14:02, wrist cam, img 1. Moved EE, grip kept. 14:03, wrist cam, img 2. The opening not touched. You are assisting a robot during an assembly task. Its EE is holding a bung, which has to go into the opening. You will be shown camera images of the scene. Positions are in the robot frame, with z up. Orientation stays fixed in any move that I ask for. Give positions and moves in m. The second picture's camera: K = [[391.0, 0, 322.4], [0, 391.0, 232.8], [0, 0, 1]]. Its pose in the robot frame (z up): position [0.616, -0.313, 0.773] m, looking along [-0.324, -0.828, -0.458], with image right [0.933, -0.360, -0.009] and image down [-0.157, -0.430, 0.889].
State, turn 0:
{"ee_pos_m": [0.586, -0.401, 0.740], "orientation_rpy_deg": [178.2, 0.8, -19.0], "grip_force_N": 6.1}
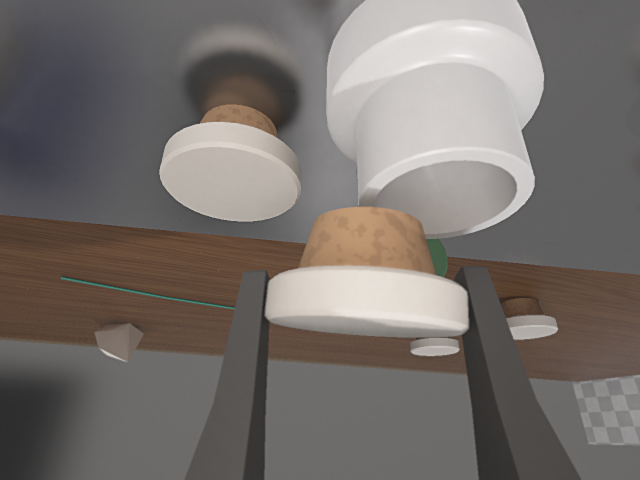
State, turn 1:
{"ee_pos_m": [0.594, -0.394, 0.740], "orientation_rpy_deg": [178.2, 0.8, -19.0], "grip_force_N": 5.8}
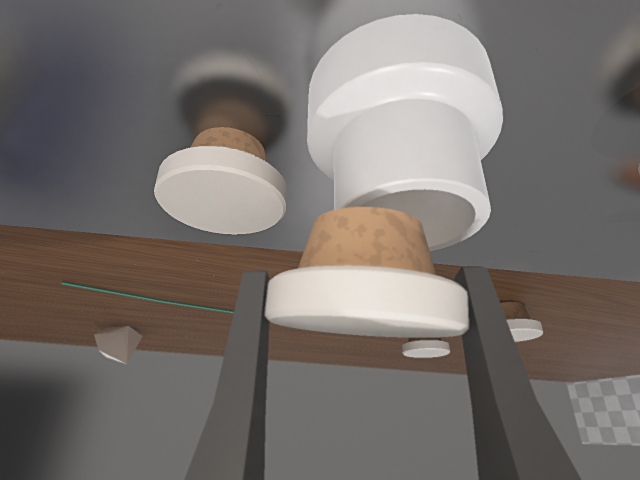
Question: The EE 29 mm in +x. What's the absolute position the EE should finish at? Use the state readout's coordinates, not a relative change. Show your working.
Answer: Now at [0.594, -0.394, 0.740]
Move by [0.029, 0.000, 0.000]
x: 0.594 + 0.029 = 0.623
y: -0.394 + 0.000 = -0.394
z: 0.740 + 0.000 = 0.740
So: [0.623, -0.394, 0.740]
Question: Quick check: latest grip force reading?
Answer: 5.8 N
